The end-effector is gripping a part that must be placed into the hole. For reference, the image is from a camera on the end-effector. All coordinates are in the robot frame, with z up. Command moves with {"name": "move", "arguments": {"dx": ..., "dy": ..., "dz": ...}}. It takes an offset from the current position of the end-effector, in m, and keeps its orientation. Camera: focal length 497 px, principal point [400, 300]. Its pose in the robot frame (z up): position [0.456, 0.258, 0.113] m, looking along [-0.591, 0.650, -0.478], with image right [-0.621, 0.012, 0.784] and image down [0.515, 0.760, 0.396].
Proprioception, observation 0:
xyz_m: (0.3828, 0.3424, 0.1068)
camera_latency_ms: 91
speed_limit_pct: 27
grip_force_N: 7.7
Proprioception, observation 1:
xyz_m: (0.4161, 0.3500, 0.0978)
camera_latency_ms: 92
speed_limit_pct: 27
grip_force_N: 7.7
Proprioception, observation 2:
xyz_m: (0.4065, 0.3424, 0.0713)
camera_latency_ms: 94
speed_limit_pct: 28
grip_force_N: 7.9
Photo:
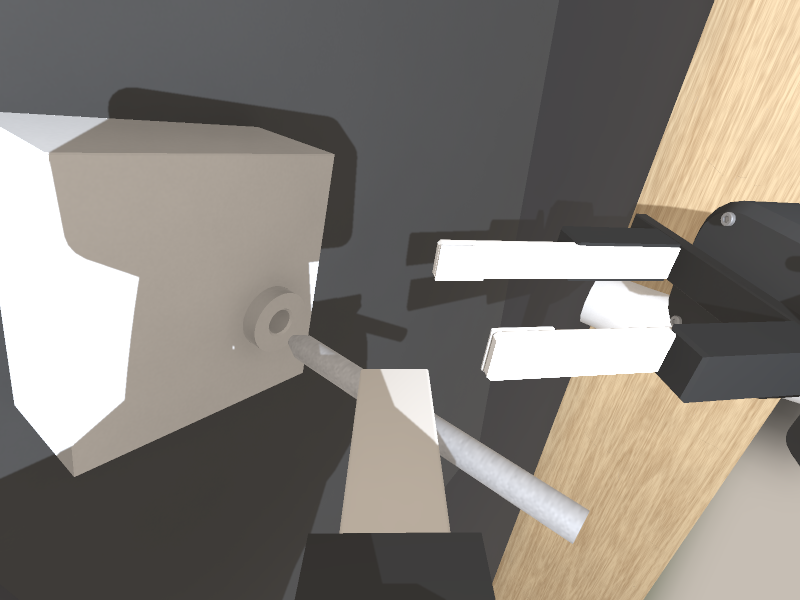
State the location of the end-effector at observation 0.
(0.3828, 0.3424, 0.1068)

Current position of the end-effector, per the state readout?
(0.4065, 0.3424, 0.0713)

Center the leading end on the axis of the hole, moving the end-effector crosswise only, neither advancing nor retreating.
{"name": "move", "arguments": {"dx": -0.0027, "dy": 0.0005, "dz": 0.0000}}

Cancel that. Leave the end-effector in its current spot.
{"name": "move", "arguments": {"dx": 0.0000, "dy": 0.0000, "dz": 0.0000}}
